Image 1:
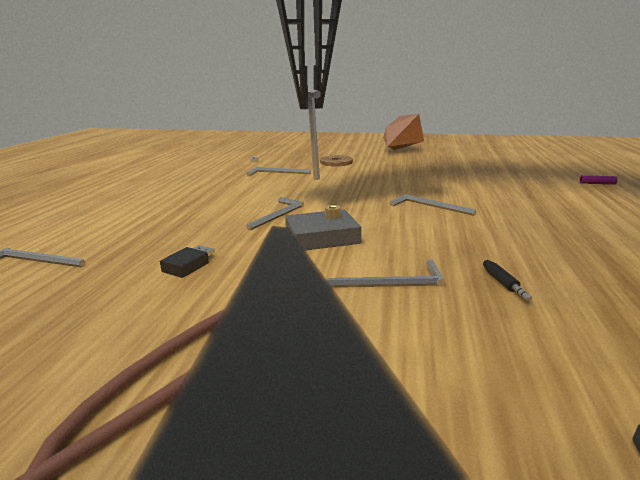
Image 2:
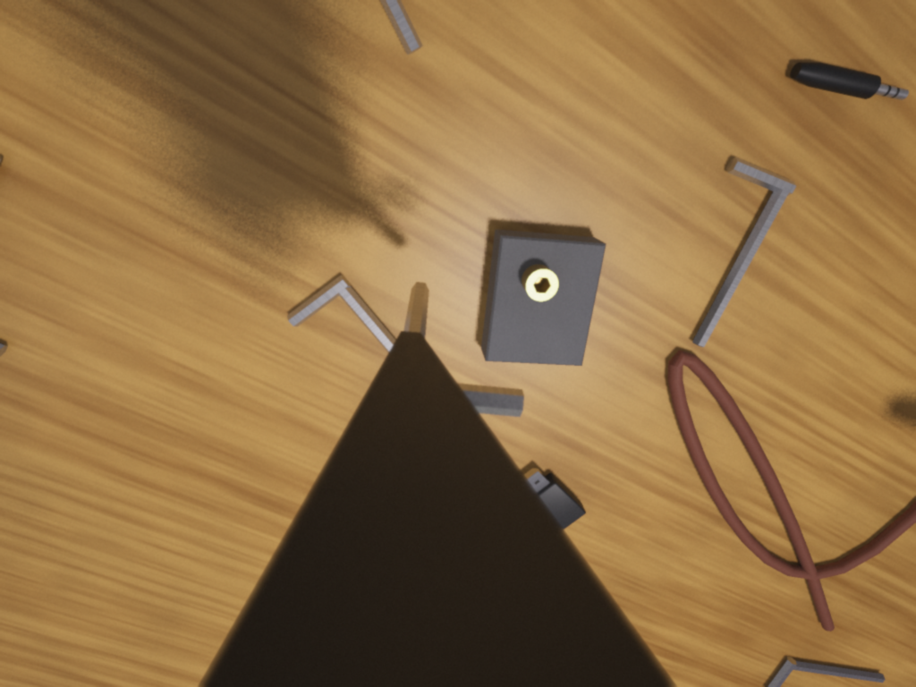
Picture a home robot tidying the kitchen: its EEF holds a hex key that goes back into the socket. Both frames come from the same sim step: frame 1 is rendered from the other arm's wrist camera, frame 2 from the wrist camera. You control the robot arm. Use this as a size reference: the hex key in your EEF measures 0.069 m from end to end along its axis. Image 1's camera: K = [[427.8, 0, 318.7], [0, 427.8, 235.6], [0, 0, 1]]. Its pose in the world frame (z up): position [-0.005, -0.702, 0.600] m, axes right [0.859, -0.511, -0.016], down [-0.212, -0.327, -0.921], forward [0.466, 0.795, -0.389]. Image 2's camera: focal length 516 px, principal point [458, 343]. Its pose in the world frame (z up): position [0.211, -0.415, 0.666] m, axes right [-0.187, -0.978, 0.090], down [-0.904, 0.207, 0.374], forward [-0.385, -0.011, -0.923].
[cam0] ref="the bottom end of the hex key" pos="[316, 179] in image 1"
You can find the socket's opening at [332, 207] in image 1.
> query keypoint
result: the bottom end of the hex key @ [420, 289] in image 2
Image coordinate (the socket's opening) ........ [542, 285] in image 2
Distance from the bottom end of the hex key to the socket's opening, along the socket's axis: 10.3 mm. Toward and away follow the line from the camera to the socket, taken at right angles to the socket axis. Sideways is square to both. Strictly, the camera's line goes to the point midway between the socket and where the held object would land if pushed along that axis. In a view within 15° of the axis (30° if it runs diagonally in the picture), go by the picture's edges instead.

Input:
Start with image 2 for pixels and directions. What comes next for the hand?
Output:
Tilt the hex key's rear end 4 degrees to the right, pivoting on its tip. Shift the hex key 36.5 mm to the right and 21.1 mm further from the camera. Then guide it straight in.
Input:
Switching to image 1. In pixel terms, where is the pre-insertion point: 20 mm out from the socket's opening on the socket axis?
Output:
[332, 180]
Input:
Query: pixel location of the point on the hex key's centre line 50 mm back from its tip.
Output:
[312, 116]
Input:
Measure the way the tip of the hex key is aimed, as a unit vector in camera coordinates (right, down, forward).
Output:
[0.07, 0.94, 0.34]
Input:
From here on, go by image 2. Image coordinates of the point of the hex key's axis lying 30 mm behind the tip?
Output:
[415, 324]
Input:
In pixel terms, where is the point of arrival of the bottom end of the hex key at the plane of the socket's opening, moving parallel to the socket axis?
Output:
[419, 280]
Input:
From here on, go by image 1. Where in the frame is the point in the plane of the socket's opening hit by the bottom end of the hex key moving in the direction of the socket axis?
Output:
[316, 191]
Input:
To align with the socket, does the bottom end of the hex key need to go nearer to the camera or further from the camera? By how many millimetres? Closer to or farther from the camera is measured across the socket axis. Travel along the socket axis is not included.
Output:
Nearer, 40.3 mm
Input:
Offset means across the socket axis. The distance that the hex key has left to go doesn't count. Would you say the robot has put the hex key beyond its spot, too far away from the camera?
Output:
Yes
